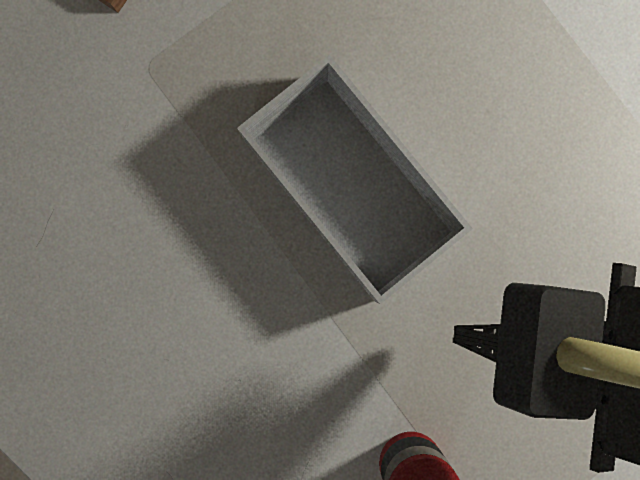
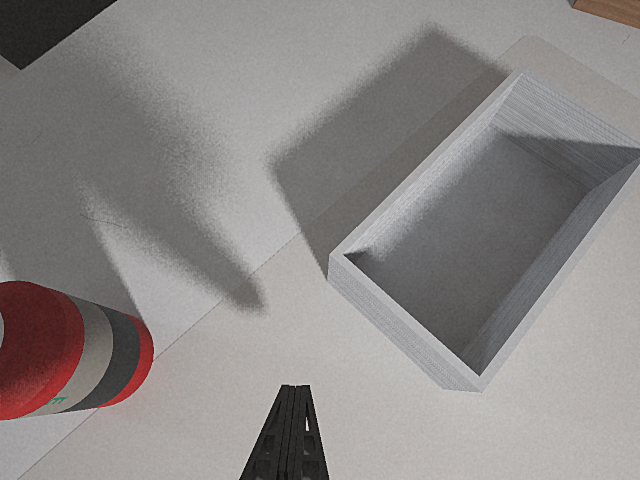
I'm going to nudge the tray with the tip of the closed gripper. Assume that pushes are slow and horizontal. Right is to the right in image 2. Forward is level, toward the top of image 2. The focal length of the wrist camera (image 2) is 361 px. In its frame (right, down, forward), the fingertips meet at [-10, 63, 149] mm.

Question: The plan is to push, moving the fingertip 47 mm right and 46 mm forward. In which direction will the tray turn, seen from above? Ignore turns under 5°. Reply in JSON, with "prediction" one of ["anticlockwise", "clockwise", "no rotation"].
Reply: {"prediction": "no rotation"}

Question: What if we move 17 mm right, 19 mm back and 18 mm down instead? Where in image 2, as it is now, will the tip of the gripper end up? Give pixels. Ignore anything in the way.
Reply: [336, 438]

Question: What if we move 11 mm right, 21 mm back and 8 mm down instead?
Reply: [321, 446]

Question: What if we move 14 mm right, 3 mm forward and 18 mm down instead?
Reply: [329, 384]

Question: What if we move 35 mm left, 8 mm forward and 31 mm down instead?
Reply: [230, 373]

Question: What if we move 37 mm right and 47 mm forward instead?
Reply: [378, 281]
